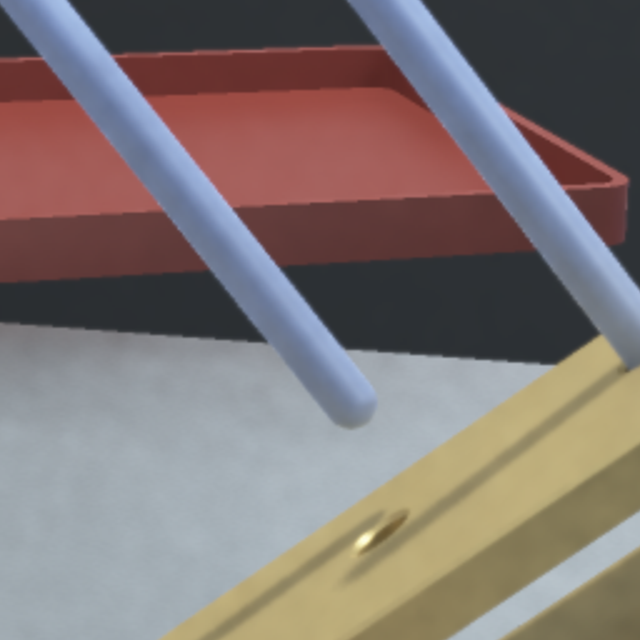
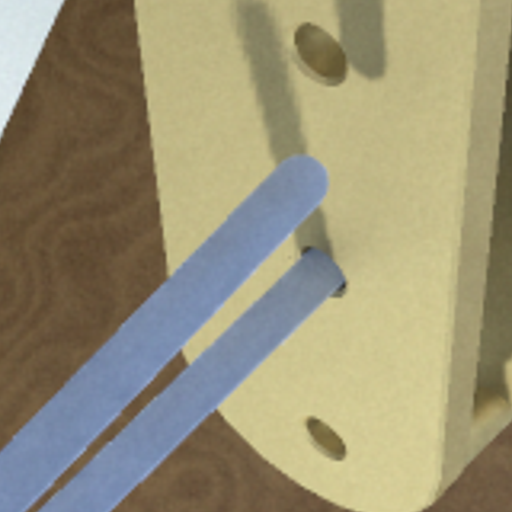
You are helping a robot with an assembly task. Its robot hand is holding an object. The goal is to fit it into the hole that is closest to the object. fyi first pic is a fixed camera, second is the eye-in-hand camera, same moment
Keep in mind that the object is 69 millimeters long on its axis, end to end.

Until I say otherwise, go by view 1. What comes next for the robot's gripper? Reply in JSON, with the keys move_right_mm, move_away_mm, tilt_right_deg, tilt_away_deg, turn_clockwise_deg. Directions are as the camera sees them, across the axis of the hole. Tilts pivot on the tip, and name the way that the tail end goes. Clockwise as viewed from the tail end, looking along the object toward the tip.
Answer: {"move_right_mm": -4.3, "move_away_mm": -4.1, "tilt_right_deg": 1, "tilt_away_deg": -4, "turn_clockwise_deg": 0}
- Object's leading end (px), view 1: (367,423)
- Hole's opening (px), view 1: (380,532)
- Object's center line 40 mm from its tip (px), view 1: (41,12)
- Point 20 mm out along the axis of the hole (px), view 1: (218,324)
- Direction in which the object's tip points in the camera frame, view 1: [0.62, 0.78, 0.04]
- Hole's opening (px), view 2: (316,54)
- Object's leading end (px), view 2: (316,166)
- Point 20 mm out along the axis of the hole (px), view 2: (132,228)
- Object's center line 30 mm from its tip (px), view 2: (50,442)
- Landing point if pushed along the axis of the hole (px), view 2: (373,111)
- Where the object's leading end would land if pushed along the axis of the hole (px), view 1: (417,487)
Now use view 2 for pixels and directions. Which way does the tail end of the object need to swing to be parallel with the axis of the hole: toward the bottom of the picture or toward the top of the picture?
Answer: Up
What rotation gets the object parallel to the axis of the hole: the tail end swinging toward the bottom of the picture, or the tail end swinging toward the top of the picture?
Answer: Up
